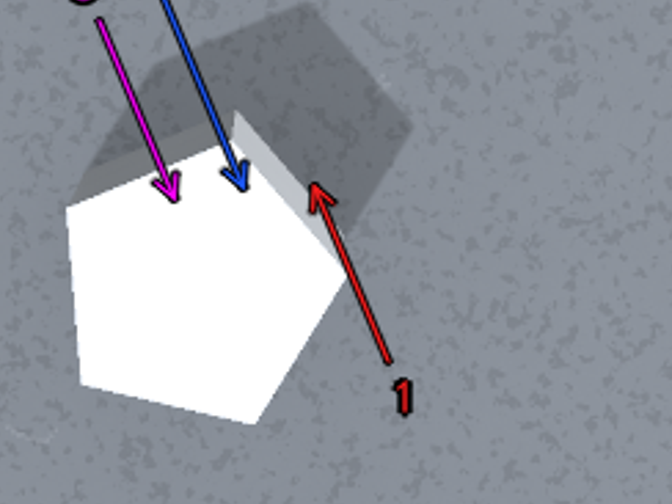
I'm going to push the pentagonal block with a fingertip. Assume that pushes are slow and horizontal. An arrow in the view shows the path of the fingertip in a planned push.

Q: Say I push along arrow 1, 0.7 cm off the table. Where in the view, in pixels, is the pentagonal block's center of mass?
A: (200, 264)

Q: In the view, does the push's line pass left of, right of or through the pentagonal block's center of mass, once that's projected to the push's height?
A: Right of it

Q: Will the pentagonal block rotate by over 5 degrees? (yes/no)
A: yes
